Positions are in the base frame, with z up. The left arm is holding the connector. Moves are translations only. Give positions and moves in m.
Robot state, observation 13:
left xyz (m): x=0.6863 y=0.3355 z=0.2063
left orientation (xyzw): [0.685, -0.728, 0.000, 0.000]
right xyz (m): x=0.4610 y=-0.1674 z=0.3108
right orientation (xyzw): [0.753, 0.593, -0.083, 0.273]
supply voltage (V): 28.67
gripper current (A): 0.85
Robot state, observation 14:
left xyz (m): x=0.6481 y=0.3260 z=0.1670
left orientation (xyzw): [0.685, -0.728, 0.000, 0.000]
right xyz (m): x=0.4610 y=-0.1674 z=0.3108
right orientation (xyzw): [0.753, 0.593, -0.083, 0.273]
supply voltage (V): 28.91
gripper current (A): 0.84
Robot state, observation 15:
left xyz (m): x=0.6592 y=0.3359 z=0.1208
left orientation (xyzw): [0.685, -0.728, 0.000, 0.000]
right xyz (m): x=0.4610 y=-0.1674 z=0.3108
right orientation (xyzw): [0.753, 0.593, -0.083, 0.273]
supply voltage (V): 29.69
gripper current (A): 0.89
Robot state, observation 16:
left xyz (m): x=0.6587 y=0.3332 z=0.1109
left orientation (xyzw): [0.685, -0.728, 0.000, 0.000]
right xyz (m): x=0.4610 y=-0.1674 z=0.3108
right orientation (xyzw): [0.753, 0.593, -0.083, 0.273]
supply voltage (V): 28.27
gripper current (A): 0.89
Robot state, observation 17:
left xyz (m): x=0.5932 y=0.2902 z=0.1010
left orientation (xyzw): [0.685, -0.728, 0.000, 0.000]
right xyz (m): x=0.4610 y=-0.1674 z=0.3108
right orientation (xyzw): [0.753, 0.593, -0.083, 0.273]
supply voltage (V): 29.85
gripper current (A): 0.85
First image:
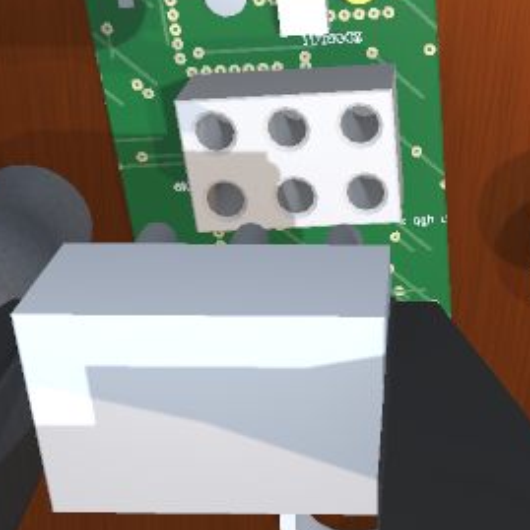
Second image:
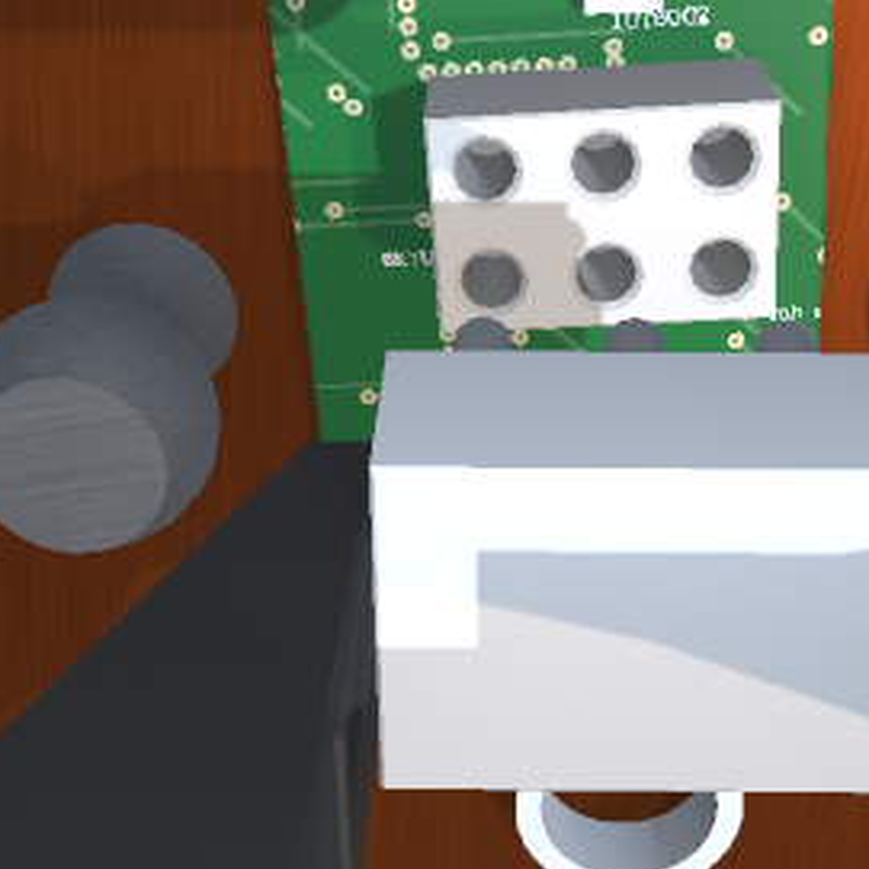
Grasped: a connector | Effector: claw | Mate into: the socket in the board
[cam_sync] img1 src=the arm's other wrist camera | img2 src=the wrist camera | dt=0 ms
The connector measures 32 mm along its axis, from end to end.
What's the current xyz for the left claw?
x=0.5932 y=0.2902 z=0.1010
